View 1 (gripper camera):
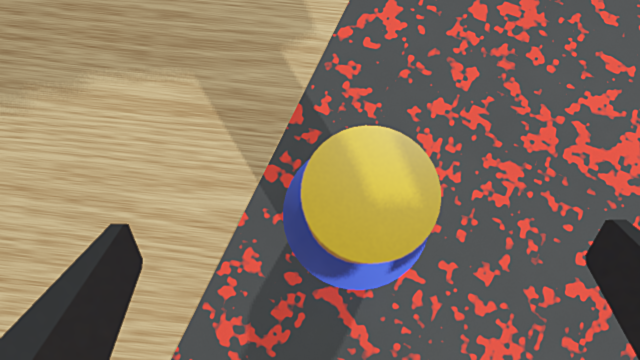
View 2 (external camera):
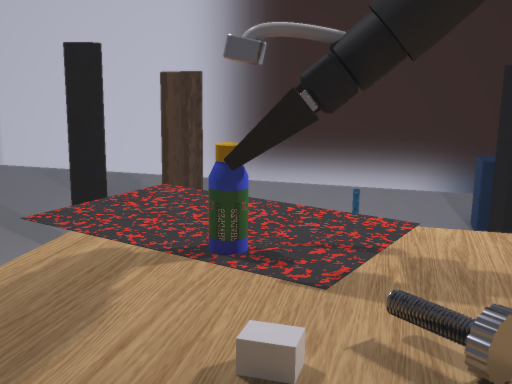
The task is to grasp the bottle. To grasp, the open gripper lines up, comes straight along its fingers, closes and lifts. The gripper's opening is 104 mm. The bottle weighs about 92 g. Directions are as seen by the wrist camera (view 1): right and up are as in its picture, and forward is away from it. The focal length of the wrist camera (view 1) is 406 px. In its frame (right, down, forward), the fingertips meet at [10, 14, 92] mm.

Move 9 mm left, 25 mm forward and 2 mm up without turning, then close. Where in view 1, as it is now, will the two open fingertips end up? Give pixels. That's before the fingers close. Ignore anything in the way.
[146, 221] and [505, 218]

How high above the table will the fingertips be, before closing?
75 mm

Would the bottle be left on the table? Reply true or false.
false
